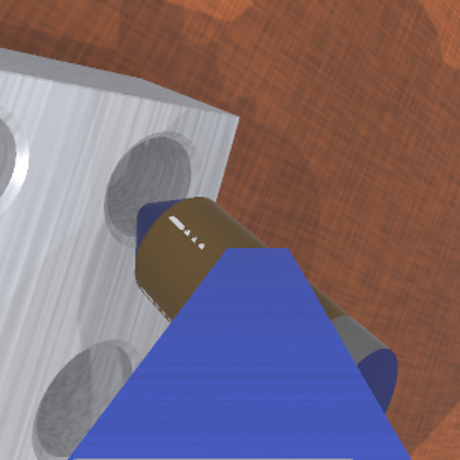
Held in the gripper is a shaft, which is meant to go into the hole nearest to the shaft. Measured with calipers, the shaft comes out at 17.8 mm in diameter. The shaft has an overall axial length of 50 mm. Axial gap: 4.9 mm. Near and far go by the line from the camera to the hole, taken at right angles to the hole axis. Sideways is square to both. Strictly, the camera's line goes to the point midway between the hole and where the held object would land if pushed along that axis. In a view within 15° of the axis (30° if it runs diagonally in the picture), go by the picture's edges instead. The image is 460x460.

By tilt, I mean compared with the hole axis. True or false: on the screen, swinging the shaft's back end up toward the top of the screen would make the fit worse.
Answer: False
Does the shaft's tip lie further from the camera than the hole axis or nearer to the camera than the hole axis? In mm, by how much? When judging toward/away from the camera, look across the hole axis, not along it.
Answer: 3.0 mm nearer
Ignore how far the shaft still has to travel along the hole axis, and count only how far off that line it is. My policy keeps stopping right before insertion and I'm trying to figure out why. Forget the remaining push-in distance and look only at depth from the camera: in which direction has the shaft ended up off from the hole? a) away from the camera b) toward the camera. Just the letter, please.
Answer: b
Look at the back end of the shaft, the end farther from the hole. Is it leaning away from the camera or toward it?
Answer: Away
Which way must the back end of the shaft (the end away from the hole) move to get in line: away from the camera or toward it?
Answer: Toward it
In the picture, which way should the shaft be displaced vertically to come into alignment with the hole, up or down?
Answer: Up
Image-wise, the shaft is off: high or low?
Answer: Low
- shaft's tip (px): (146, 213)
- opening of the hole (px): (155, 189)
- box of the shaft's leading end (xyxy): [136, 202, 156, 224]
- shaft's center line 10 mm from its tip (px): (178, 244)
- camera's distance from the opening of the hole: 14.0 cm
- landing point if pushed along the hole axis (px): (132, 204)
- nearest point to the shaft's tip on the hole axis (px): (170, 197)
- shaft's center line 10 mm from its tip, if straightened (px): (178, 234)
